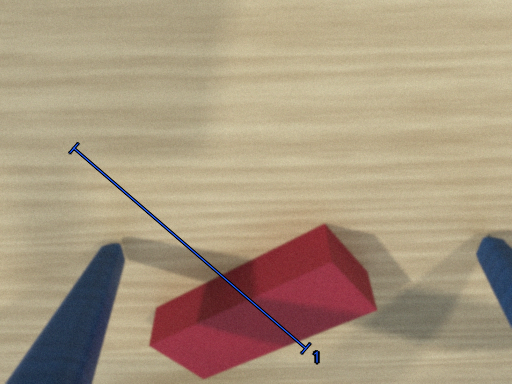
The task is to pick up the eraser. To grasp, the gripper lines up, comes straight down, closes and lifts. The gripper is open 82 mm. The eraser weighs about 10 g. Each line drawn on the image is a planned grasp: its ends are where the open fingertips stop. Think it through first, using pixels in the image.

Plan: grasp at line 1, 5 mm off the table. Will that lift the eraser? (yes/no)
Open fingertips: [73, 148] and [305, 348]
Way in: clear.
The fingers overlap it by 6 mm from their tips.
Width at the pads: 20 mm
Once gripped, the pads press on it head-on.
Weight: about 10 g
Center of mass: [258, 308], 0 mm horizontally from the middle of where it's gripped
The pads can hold that.
Answer: yes
